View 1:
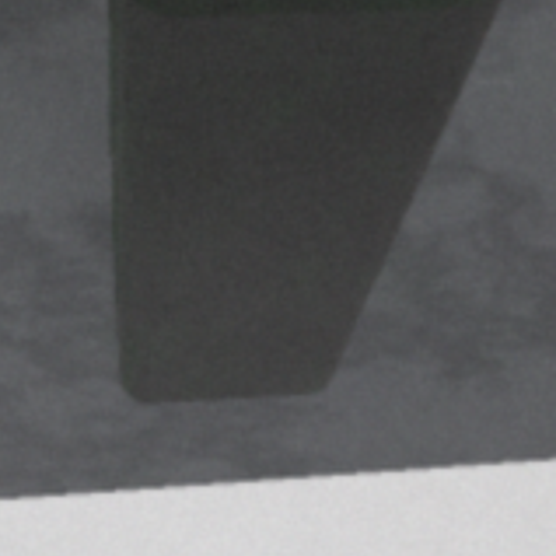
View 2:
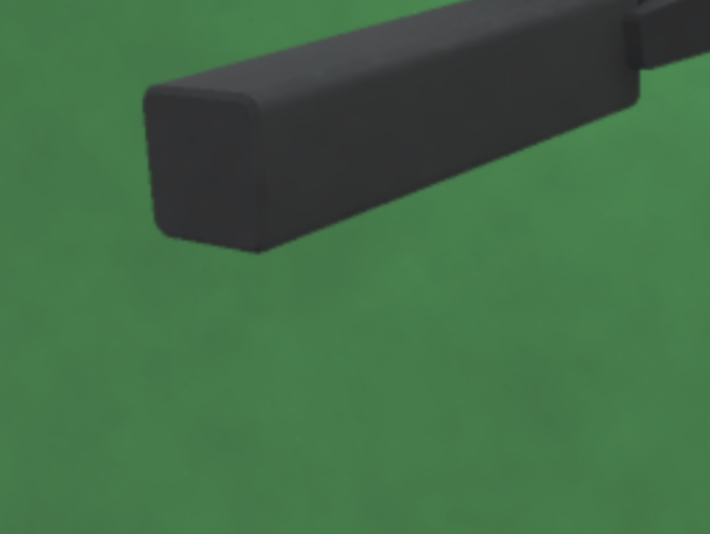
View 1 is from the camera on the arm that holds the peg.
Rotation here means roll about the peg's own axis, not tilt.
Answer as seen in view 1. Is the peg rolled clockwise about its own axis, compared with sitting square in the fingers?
No
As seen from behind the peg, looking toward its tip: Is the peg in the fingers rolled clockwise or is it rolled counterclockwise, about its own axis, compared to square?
Counterclockwise
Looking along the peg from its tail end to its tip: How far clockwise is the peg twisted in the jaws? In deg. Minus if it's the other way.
-4
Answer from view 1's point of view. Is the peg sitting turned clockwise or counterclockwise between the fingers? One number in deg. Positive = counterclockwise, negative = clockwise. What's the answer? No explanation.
4
